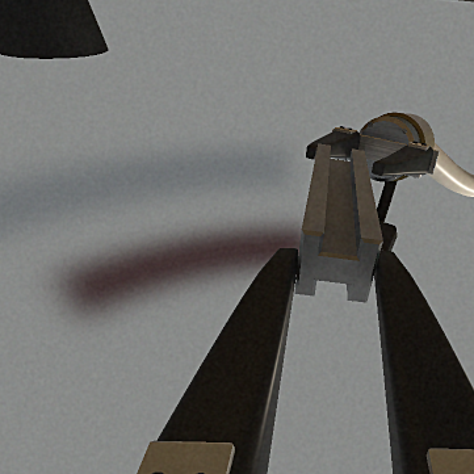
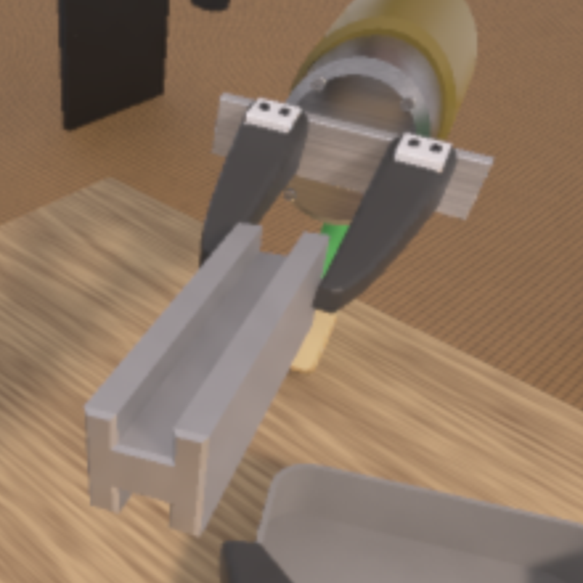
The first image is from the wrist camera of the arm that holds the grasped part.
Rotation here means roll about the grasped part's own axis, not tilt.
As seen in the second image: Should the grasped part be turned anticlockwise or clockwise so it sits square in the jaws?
clockwise
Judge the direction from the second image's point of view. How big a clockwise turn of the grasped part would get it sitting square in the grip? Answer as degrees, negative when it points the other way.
7
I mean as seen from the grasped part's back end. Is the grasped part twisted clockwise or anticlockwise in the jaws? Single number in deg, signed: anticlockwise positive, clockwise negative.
-7
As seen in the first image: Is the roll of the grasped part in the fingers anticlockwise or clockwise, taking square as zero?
clockwise
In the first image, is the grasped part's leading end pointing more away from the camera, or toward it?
away
